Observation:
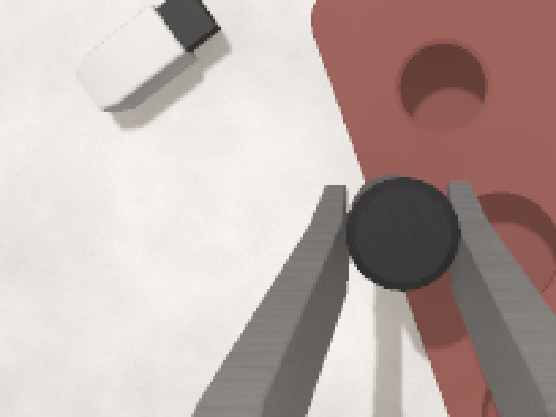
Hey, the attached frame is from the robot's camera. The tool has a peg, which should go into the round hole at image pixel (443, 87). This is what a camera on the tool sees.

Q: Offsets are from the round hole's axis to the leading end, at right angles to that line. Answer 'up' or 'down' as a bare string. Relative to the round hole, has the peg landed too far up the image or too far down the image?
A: down

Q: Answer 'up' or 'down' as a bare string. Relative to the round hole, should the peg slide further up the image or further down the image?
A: up

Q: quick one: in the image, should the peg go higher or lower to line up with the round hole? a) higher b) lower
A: a

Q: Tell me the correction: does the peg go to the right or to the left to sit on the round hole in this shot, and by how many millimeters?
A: To the right, 14.0 millimeters

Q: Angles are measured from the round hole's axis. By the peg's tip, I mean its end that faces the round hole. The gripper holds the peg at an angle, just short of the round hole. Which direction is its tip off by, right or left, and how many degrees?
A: Left, 3 degrees
